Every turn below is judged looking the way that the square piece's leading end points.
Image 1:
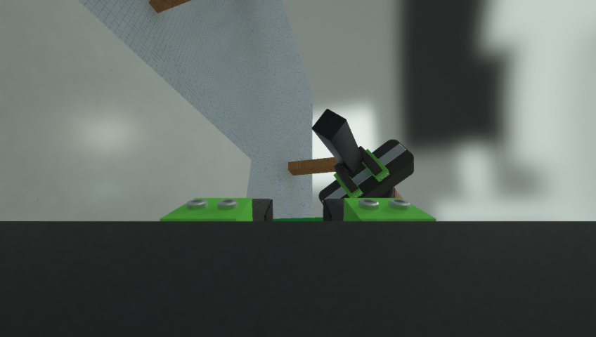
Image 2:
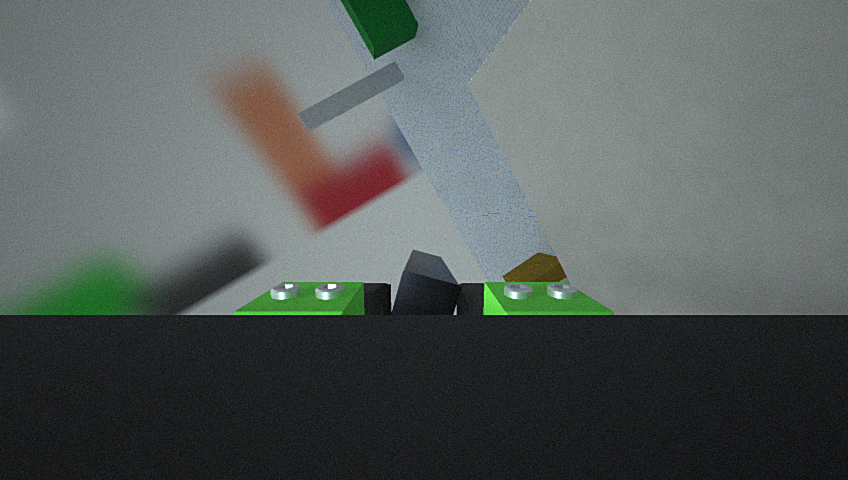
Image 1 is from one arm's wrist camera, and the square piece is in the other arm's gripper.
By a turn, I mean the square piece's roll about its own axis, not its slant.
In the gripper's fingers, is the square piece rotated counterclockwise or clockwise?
Clockwise
